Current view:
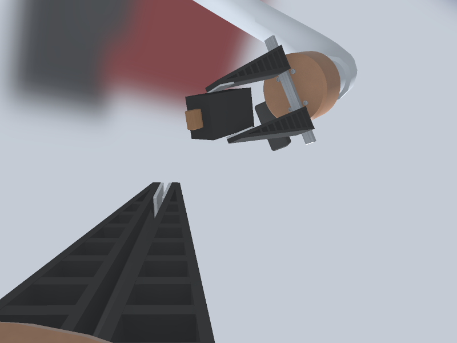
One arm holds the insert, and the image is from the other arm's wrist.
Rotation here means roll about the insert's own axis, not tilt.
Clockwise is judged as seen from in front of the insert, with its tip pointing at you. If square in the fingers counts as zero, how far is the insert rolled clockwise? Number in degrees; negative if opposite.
20
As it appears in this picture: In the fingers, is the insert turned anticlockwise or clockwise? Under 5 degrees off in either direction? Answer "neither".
clockwise
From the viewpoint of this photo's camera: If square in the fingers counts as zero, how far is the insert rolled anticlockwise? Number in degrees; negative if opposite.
-20
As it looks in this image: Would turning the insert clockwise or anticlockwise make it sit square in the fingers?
anticlockwise
